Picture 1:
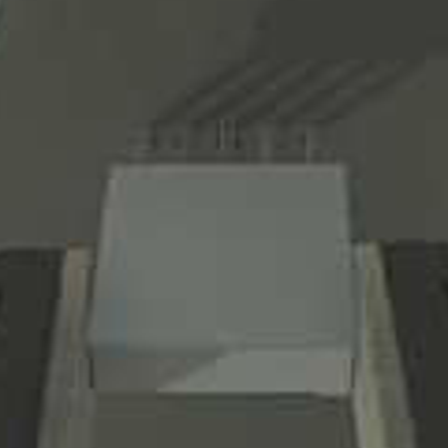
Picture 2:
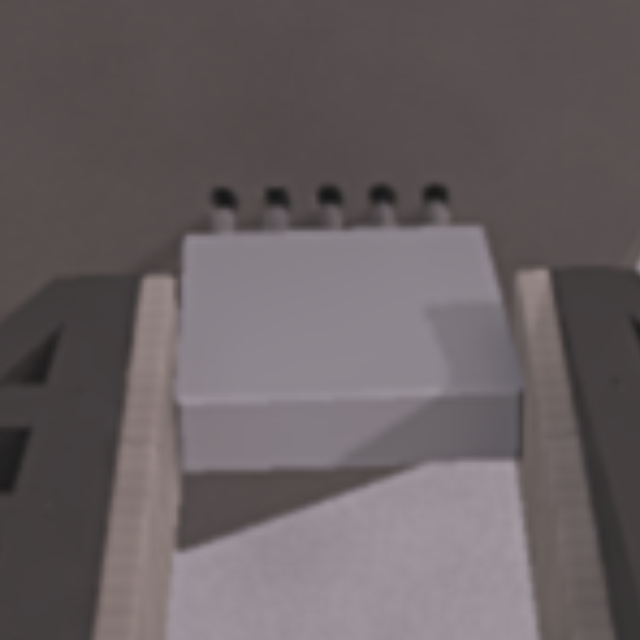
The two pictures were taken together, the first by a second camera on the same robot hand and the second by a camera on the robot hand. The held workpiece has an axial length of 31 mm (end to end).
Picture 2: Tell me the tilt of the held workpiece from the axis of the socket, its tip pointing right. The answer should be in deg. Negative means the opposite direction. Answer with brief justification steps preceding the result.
Tip at (329, 214)
30 mm back along its center line: (350, 426)
If it were straight, that would be at (335, 469)
The difference has a component of 15.9 px right
At about 18.62 px/mm, that's 15.9 / 18.62 = 0.9 mm
Its rear end leans asin(0.9 / 30) = 2° that way, so its tip points left
Answer: -2

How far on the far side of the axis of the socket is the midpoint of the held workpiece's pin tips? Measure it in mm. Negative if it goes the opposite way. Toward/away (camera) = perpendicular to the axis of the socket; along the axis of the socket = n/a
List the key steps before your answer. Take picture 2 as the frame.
Picture 2: tip at (329, 214), socket at (328, 199)
Picture 1: tip at (229, 134), socket at (230, 141)
Let g be the gap along the axis, d the offset away from picture 2's camera, and s the offset to the right in picture 2
s ≈ 0.0 mm
In picture 2 it looks 1.0 mm out along the axis: 0.45 g + 0.89 d = 1.0
In picture 1 it looks -0.6 mm out along the axis: 0.46 g - 0.89 d = -0.6
Solving: g = 0.4 mm, d = 0.9 mm
Answer: 0.9

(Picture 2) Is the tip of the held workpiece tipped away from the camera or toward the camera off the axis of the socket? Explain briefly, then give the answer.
Tip at (329, 214)
30 mm back along its center line: (350, 426)
If it were straight, that would be at (335, 469)
The difference has a component of 41.5 px toward the camera
At about 15.65 px/mm, that's 41.5 / 15.65 = 2.7 mm
Its rear end leans asin(2.7 / 30) = 5° that way, so its tip points away from the camera
Answer: away
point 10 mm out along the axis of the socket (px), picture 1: (231, 199)
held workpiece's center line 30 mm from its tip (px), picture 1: (221, 365)
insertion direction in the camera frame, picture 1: [0.02, -0.54, 0.84]
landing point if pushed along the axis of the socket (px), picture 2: (329, 211)
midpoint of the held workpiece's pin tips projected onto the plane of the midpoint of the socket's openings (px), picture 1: (229, 131)

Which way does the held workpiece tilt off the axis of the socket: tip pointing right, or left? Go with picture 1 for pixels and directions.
right

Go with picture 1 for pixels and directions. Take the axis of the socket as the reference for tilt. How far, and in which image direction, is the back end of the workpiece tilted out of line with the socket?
2° to the left
